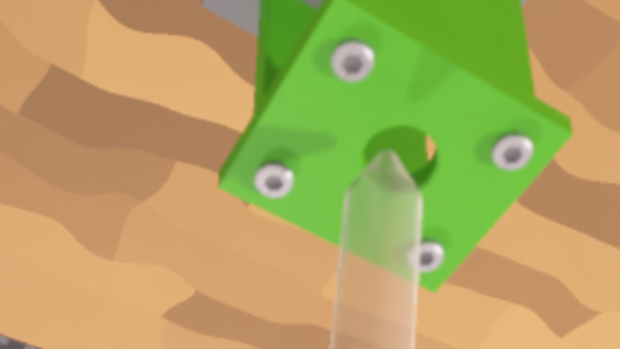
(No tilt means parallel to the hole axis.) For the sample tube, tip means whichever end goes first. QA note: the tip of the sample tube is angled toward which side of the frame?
Right

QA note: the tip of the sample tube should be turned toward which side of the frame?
Left

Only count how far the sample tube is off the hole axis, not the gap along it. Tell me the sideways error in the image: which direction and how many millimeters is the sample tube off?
Left, 1.6 mm

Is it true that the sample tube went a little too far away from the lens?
No

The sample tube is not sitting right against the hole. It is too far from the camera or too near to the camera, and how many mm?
Too near to the camera, by 3.6 mm.

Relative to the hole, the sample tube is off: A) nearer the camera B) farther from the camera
A

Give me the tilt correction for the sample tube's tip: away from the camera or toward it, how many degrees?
Away from the camera, 2°

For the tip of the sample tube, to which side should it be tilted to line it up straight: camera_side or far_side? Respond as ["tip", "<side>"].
["tip", "far_side"]
